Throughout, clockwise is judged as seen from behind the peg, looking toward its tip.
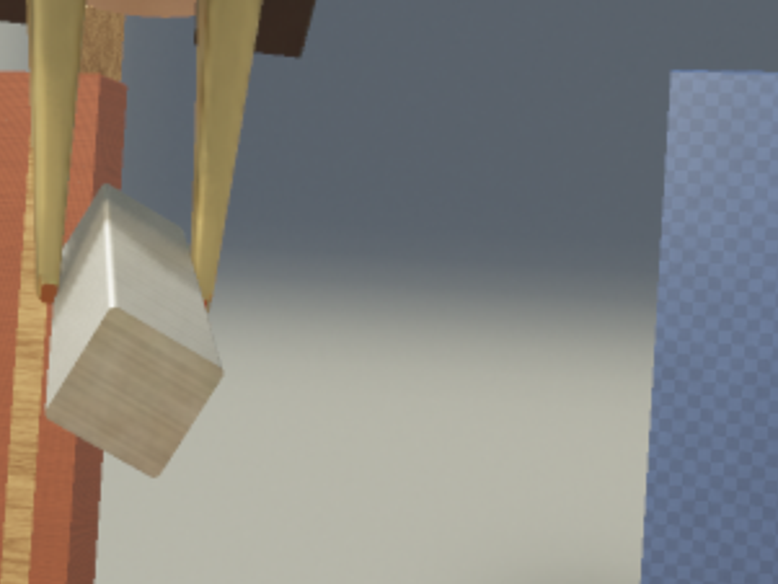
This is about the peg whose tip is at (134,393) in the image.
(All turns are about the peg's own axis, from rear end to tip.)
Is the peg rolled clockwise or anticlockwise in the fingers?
anticlockwise

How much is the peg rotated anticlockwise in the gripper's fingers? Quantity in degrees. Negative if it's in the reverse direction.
25
